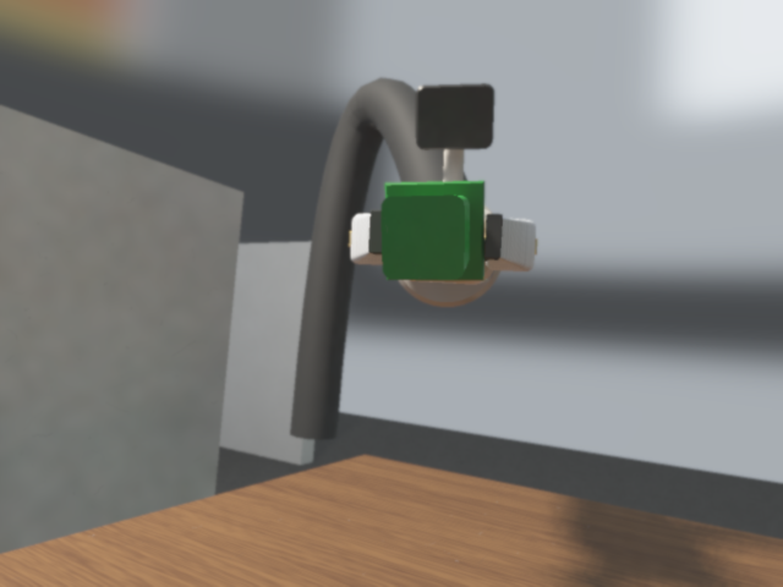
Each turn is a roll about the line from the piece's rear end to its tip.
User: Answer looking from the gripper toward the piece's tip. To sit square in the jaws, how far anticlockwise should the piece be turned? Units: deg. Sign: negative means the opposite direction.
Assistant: 2.6
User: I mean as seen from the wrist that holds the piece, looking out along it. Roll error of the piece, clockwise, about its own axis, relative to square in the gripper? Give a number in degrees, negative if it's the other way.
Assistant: 2.6
